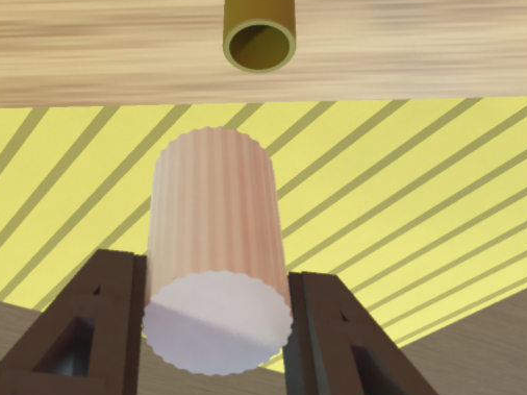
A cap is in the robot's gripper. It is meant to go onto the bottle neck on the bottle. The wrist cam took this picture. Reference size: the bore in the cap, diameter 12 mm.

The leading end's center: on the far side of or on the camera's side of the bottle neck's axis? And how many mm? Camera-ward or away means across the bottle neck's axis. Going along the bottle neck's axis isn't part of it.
Far side, 2.4 mm

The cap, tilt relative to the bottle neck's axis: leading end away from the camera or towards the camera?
Away

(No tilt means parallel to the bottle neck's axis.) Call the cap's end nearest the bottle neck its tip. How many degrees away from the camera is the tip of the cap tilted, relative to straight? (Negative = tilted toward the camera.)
15.7°

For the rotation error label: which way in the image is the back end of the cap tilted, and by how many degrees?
Right, 2.8°

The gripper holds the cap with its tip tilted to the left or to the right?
The tip is tilted to the left.
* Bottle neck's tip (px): (259, 47)
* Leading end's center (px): (213, 177)
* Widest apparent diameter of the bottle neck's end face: 74 px
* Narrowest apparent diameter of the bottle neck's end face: 55 px
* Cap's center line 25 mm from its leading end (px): (216, 315)
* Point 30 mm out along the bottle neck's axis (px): (259, 217)
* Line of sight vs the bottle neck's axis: 42.6 degrees
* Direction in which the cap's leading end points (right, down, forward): [0.03, -0.63, 0.78]
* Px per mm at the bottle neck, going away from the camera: 5.3
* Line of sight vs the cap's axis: 35.9 degrees

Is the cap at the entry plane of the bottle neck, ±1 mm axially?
No
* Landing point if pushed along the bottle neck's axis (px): (218, 60)
